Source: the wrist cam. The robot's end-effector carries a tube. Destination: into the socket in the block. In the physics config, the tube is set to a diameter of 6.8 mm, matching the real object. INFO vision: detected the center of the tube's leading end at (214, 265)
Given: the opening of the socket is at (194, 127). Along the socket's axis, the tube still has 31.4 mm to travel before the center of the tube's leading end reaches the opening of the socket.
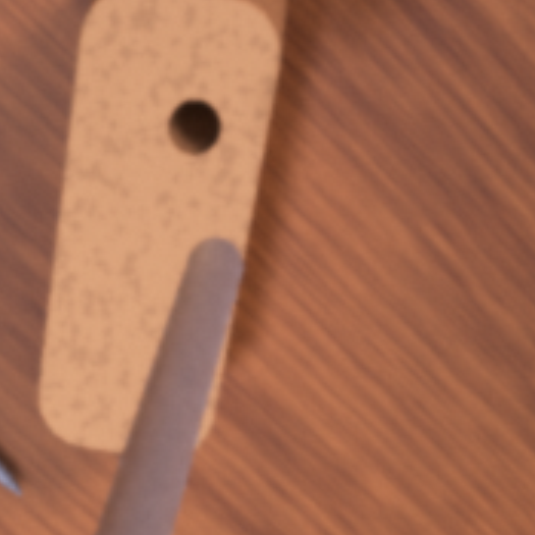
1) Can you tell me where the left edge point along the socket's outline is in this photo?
(168, 122)
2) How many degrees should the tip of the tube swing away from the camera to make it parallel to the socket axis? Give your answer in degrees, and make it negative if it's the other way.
-1
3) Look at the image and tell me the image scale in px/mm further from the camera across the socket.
8.1
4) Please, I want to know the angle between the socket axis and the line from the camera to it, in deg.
17°
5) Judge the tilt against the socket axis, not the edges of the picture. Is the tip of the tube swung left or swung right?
It's swung right.
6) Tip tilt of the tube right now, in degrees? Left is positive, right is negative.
-3°
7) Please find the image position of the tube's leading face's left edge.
(187, 260)
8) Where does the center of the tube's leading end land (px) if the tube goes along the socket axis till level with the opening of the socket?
(228, 178)
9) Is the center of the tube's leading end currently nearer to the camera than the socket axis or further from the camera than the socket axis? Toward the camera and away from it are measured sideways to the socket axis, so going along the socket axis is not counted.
further
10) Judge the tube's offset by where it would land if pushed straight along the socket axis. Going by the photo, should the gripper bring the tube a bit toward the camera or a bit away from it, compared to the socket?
A bit toward the camera, 5.5 mm.
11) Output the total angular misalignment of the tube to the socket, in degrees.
3°
